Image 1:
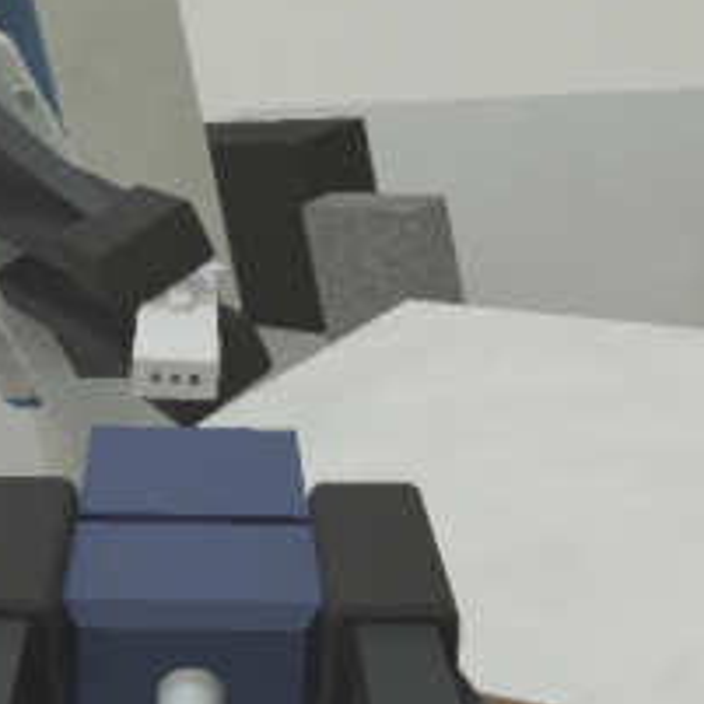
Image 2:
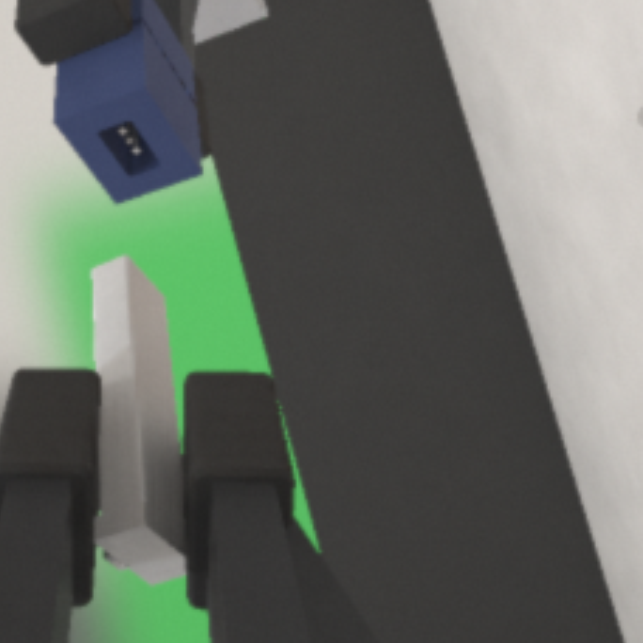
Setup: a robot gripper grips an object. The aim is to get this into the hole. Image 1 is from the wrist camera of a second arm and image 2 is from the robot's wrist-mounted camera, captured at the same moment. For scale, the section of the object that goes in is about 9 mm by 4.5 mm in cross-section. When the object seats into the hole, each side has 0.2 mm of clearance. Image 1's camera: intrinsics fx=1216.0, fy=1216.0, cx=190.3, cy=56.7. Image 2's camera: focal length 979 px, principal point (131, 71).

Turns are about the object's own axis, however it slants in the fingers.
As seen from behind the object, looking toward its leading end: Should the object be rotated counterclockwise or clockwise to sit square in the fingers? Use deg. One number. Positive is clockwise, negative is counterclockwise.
29
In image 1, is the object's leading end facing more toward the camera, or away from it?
toward
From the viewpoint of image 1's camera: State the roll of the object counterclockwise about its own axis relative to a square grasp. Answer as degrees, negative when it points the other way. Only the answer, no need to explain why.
-29
